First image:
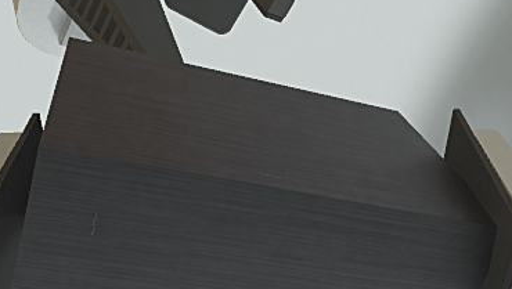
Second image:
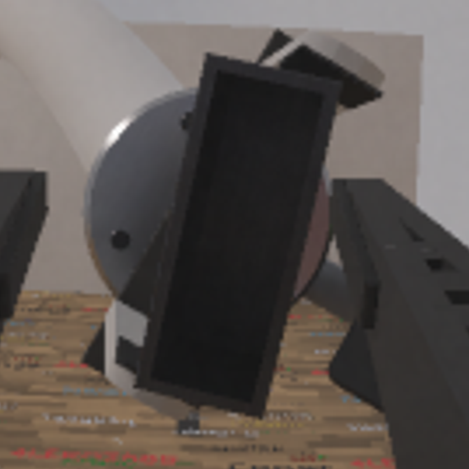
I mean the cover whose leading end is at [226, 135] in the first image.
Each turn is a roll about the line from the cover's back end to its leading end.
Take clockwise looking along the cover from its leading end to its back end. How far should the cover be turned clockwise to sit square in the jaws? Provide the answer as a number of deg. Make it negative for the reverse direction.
17
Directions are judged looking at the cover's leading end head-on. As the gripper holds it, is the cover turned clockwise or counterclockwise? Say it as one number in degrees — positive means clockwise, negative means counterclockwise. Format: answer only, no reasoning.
-17
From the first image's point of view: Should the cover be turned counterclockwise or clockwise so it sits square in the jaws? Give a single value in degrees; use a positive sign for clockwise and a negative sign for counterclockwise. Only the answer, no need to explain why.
-17
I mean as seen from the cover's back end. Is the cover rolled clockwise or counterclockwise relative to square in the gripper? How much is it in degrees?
Clockwise, 17°
